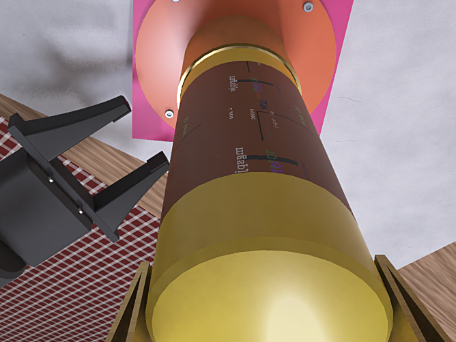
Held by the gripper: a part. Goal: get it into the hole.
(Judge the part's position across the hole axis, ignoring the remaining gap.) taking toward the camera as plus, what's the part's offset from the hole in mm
+6.8 mm
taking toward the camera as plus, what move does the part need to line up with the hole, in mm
-6.8 mm
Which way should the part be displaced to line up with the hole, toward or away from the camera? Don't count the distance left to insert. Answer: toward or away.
away
